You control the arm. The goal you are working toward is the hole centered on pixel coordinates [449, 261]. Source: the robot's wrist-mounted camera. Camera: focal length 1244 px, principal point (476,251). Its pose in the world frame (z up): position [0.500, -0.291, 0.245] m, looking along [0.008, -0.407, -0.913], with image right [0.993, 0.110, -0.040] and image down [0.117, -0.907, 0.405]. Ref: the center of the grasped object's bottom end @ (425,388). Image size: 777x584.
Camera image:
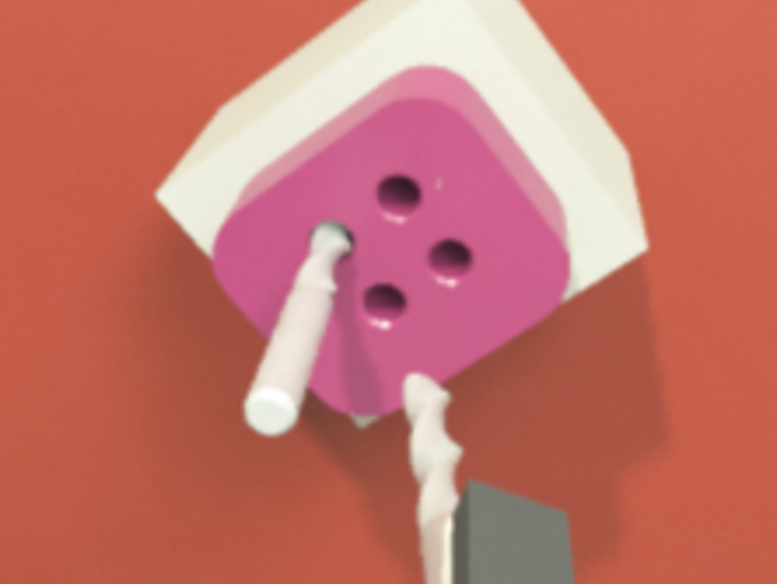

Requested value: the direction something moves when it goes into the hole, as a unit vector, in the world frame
[0.00, 0.00, -1.00]
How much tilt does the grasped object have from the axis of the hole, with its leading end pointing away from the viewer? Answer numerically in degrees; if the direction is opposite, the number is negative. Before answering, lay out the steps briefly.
If it were straight, the grasped object would be seen about 31° from end-on
It's seen about 25° from end-on
Its rear end leans 31 - 25 = 6° toward the viewer, so its leading end points away from the viewer
Final answer: +6
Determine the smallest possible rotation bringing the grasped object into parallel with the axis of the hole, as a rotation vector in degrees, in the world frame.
[7, -8, 0]
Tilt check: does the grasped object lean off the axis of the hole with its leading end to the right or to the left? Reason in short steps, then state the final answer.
Leading end at (425,388)
30 mm back along its center line: (443,498)
If it were straight, that would be at (404,522)
The difference has a component of 34.8 px to the right
At about 8.87 px/mm, that's 34.8 / 8.87 = 3.9 mm
Its rear end leans asin(3.9 / 30) = 7° that way, so its leading end points to the left
Final answer: Left
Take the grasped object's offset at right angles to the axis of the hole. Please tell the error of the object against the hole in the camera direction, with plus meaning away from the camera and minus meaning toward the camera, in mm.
+4.7 mm
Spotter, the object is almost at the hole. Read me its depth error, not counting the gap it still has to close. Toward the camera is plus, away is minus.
-4.7 mm
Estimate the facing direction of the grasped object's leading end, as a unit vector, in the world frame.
[-0.13, -0.12, -0.98]
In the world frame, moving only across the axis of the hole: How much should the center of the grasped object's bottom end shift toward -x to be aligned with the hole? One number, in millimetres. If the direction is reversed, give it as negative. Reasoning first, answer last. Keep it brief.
Move to the right ≈ 0.8 mm, along [1.00, -0.03, 0.00]
Move away from the viewer ≈ -4.7 mm, along [-0.03, -1.00, 0.00]
x: 0.8 × 1.0 + -4.7 × -0.03 = 0.9 mm
Final answer: -0.9
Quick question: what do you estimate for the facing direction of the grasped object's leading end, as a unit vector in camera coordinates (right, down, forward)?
[-0.11, -0.31, 0.94]
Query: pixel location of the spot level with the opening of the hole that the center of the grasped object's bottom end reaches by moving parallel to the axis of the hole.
(440,287)
